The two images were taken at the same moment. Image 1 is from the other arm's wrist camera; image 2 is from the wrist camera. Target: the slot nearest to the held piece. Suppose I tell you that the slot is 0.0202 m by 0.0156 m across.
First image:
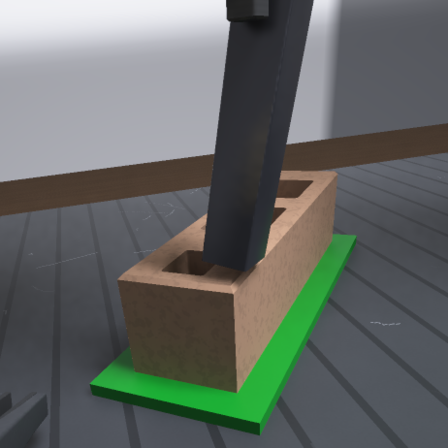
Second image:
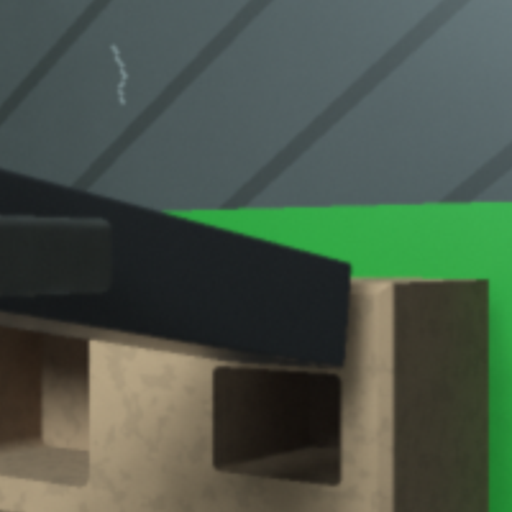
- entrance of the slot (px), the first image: (194, 262)
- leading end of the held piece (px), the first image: (234, 258)
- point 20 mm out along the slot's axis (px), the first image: (189, 200)
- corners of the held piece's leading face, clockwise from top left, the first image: (200, 260), (224, 246), (265, 256), (245, 272)
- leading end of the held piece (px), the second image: (287, 313)
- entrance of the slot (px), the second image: (274, 424)
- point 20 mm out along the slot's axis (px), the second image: (201, 439)
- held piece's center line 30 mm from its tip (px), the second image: (146, 284)
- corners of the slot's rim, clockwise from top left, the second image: (212, 365), (341, 374), (341, 487), (212, 470)
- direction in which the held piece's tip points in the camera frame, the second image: [0.75, 0.15, 0.64]
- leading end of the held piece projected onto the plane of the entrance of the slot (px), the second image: (300, 312)
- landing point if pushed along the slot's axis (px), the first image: (234, 271)
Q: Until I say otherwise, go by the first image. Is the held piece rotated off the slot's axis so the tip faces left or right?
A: left
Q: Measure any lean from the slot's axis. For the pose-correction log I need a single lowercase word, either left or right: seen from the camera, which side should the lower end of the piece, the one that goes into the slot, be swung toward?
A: right
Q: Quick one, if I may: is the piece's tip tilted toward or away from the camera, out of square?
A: Toward
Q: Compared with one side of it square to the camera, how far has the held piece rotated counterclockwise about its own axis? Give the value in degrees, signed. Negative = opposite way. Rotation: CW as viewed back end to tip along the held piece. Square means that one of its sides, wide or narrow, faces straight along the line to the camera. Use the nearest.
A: -18
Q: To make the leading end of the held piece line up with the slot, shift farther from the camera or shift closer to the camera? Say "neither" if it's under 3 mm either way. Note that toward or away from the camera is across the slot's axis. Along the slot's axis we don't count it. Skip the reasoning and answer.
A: farther
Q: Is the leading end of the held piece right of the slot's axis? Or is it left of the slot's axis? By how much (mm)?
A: right, 12.9 mm
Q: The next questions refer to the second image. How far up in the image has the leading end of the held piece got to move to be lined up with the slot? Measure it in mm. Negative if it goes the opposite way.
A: -15.0
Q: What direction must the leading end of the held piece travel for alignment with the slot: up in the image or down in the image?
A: down
